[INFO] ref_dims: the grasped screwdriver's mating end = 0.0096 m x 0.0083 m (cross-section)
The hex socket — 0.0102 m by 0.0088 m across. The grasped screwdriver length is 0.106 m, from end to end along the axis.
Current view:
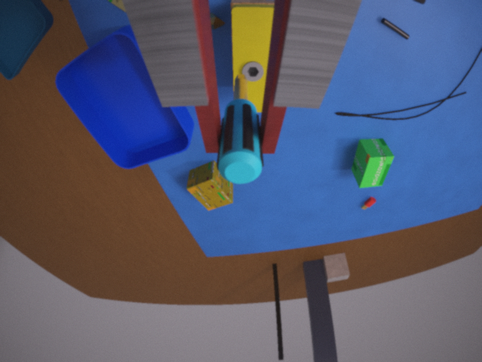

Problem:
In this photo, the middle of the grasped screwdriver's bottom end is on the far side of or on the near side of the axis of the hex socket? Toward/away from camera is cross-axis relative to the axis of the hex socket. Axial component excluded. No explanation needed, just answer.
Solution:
Near side
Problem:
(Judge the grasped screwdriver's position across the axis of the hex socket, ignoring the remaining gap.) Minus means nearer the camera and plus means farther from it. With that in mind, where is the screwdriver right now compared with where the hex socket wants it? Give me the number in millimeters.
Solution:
-4.8 mm
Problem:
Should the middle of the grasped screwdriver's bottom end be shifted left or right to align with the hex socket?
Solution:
Right
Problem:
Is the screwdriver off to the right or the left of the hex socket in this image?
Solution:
The left
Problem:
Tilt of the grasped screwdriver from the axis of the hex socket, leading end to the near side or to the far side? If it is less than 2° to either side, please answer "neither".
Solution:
neither
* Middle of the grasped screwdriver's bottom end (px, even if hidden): [241, 78]
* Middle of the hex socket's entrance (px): [252, 72]
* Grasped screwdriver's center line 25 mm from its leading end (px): [240, 92]
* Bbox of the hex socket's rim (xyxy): [247, 67, 258, 76]
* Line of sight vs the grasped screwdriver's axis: 22°
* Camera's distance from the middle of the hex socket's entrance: 22.1 cm
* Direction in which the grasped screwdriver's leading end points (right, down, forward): [0.02, -0.72, 0.70]
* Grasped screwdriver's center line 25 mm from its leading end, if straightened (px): [241, 92]
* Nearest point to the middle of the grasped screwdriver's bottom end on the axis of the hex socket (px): [254, 83]
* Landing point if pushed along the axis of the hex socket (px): [240, 68]
